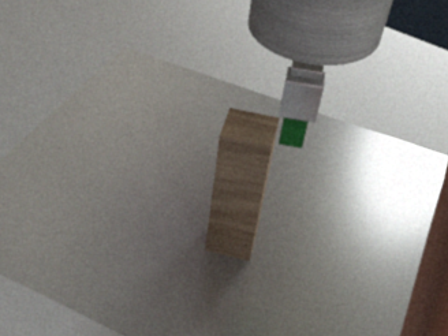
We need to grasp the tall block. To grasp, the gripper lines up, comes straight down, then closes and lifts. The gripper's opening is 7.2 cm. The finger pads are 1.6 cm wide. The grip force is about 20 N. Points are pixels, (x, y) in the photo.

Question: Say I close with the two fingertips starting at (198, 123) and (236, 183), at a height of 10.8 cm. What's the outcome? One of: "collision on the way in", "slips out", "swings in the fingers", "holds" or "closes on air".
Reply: slips out
